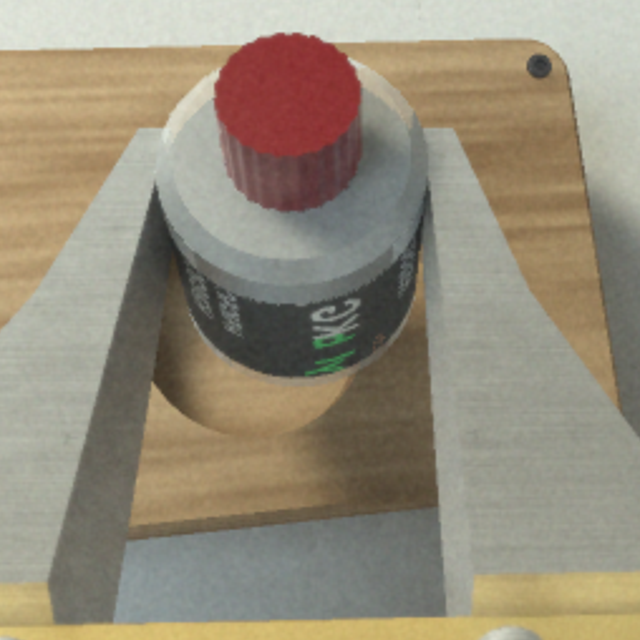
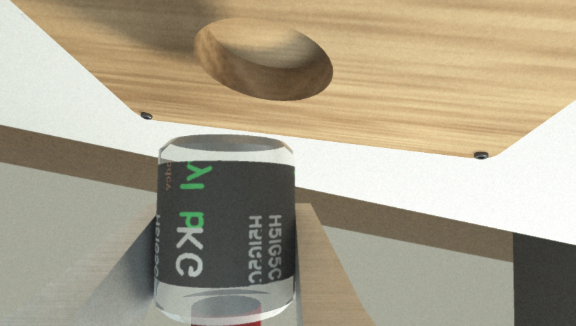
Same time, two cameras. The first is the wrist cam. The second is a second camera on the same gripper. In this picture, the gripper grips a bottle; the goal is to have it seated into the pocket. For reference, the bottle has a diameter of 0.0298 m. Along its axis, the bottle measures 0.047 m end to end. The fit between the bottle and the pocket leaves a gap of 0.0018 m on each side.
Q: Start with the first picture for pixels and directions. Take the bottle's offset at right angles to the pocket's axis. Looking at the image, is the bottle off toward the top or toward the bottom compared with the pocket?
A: It's off toward the top of the image.
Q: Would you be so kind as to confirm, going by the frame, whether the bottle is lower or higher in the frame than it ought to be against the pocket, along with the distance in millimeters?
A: Higher, 1.1 mm
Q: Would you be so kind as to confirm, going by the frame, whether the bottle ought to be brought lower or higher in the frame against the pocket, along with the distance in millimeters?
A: Lower, 1.1 mm
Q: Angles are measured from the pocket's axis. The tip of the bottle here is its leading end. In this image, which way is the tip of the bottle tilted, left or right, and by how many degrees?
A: Right, 10 degrees
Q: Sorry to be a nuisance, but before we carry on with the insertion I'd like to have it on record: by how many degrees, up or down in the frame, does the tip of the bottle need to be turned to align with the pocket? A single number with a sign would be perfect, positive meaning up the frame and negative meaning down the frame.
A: +12°
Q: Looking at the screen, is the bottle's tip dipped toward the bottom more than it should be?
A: Yes
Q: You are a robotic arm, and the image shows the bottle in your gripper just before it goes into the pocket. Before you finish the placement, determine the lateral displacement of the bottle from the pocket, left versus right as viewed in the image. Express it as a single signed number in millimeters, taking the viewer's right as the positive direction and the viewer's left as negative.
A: +4.1 mm
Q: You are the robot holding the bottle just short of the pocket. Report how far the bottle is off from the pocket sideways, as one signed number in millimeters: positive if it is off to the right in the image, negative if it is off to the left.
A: +4.1 mm
